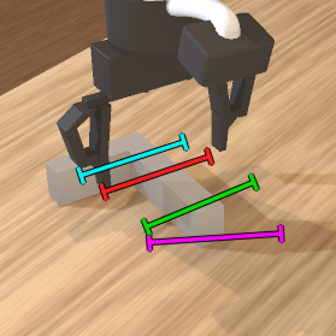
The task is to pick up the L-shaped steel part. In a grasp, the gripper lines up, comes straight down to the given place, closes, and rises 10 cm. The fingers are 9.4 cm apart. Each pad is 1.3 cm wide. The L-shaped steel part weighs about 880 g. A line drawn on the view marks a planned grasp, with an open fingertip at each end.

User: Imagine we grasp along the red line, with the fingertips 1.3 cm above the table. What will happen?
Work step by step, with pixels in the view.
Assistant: Open fingertips: [103, 191] and [209, 156]
Way in: clear.
The fingers overlap it by 1.6 cm from their tips.
Width at the pads: 2.0 cm
Once gripped, the pads press on it head-on.
Weight: about 880 g
Center of mass: [140, 181], 1.4 cm horizontally from the middle of where it's gripped
The pads can hold that.
Answer: It's held firmly, and lifts cleanly.
